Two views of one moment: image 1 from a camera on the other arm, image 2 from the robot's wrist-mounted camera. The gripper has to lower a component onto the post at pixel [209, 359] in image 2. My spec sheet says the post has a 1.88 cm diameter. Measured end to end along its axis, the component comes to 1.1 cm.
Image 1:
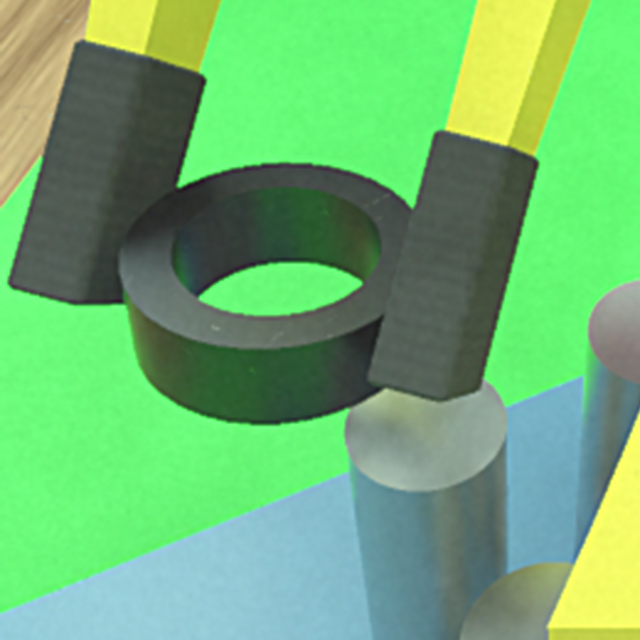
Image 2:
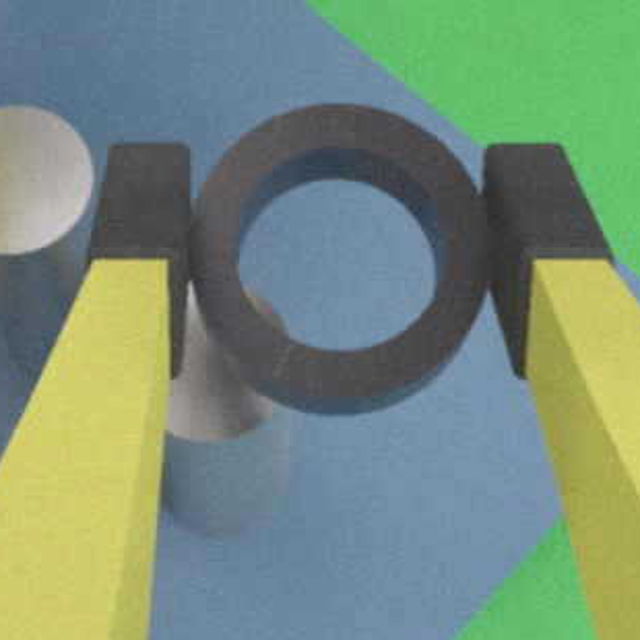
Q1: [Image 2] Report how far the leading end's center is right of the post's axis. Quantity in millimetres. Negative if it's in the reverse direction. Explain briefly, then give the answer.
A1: Leading end at (336, 273), post at (209, 359)
Gap along the axis ≈ 17.0 mm
Pushed straight on, it lands at (330, 323)
Its miss has a component of 120.9 px right
Scale that way ≈ 8.92 px/mm
Offset = 120.9 / 8.92 = 13.6 mm
Answer: 13.6
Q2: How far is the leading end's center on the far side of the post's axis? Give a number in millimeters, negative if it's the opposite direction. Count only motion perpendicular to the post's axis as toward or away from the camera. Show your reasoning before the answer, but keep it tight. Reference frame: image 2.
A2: Image 2: leading end at (336, 273), post at (209, 359)
Image 1: leading end at (285, 324), post at (426, 424)
Let g be the gap along the axis, d the offset away from image 2's camera, and s the offset to the right in image 2
s ≈ 13.6 mm
In image 2 it looks 7.1 mm out along the axis: 0.28 g + 0.95 d - 0.12 s = 7.1
In image 1 it looks 12.2 mm out along the axis: 0.61 g - 0.71 d + 0.36 s = 12.2
Solving: g = 16.9 mm, d = 4.2 mm
Answer: 4.2
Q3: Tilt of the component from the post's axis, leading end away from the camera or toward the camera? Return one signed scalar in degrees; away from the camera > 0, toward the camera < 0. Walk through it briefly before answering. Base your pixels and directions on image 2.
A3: Leading end at (336, 273)
10 mm back along its center line: (339, 249)
If it were straight, that would be at (340, 239)
The difference has a component of 9.5 px toward the camera
At about 9.64 px/mm, that's 9.5 / 9.64 = 1.0 mm
Its back end leans asin(1.0 / 10) = 6° that way, so its leading end points away from the camera
Answer: 6
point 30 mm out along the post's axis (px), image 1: (414, 246)
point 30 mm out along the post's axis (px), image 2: (198, 269)
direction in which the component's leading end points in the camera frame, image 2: [0.01, 0.30, 0.95]
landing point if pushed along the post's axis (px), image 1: (301, 421)
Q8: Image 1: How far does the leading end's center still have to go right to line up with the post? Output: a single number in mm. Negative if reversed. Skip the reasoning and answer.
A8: 13.8
